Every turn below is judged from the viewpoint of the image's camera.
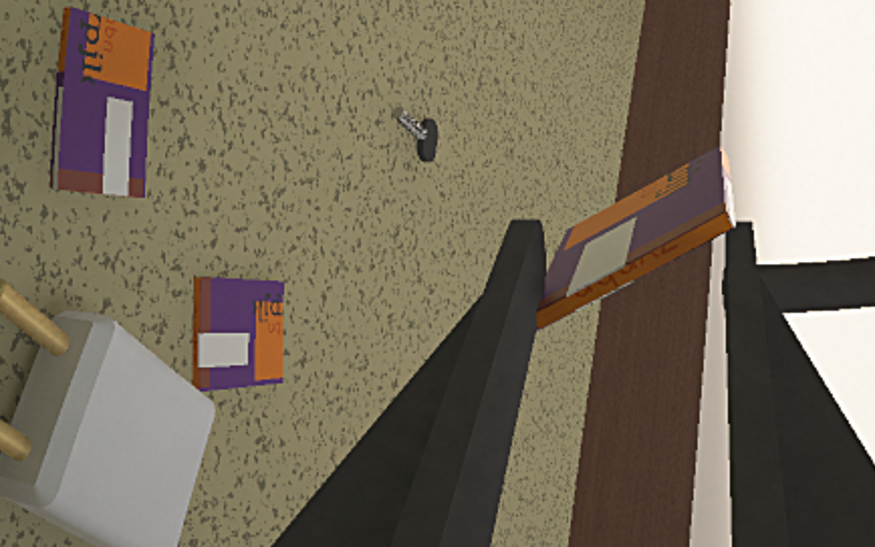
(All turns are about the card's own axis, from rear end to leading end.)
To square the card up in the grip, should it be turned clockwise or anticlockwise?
clockwise

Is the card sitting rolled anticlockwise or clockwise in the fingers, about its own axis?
anticlockwise

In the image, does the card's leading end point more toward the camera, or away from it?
away
